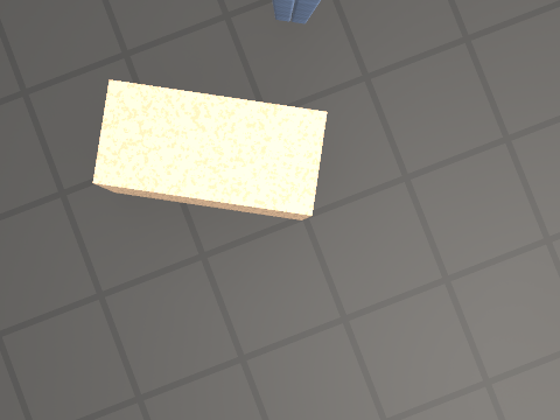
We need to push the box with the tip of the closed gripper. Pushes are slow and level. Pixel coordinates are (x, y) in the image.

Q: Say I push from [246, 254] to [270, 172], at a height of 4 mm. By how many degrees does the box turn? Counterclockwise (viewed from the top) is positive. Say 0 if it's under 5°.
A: 29
